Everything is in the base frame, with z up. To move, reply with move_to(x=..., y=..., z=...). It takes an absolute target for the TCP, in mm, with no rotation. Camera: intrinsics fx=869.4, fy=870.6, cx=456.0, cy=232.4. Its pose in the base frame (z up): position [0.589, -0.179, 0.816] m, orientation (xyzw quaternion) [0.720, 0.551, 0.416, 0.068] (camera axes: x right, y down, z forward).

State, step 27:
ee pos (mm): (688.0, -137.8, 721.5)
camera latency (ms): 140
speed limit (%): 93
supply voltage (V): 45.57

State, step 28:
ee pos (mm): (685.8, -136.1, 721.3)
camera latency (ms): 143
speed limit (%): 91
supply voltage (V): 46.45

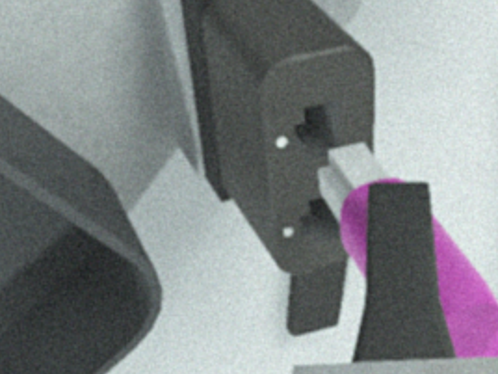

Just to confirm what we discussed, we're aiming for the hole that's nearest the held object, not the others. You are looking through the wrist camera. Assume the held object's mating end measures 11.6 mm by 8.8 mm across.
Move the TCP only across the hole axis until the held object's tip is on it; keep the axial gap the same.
move_to(x=685.9, y=-134.2, z=721.3)

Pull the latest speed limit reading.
91%

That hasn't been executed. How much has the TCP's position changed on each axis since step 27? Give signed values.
(-2.2, 1.7, -0.2)
